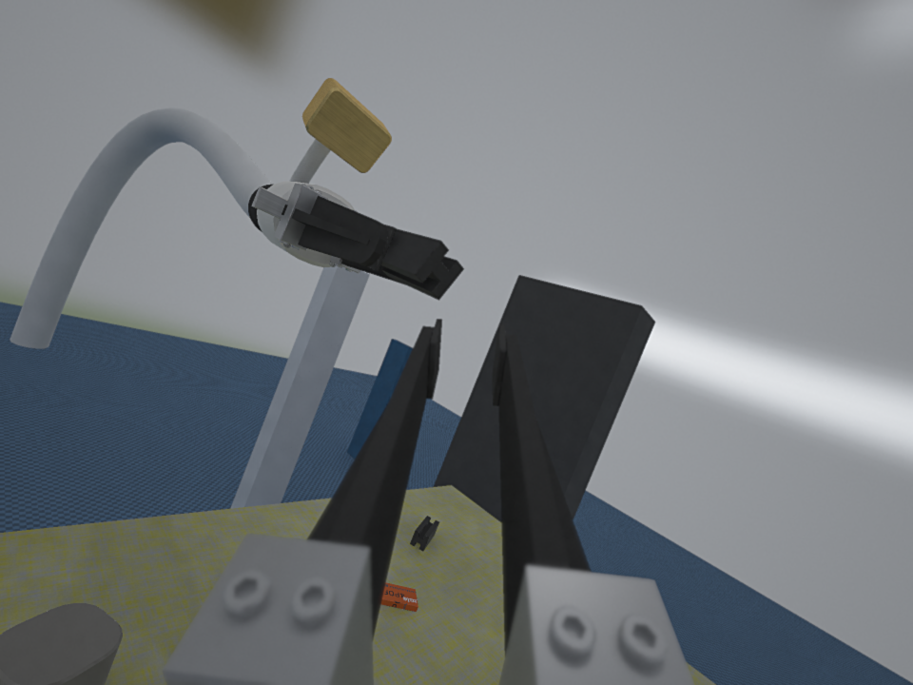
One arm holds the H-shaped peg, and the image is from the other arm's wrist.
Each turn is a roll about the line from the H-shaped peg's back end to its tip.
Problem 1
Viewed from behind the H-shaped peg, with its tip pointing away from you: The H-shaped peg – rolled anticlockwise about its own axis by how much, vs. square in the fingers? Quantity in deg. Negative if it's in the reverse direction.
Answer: 18

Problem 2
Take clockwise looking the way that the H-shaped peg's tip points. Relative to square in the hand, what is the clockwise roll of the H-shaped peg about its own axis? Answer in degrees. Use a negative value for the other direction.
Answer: -18

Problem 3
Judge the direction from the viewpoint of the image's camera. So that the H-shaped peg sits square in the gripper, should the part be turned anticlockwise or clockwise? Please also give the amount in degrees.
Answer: anticlockwise, 18°

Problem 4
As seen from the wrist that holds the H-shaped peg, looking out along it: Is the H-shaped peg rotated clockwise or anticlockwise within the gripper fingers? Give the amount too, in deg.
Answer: anticlockwise, 18°
